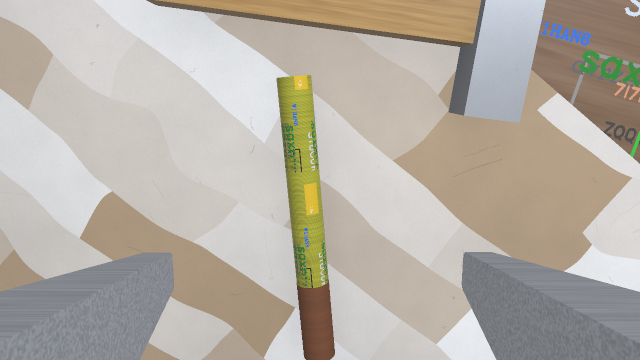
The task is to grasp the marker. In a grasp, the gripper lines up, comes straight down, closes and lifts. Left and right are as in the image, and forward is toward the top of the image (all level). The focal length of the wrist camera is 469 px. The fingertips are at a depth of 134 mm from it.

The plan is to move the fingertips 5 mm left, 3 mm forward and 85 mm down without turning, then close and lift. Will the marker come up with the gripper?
No.
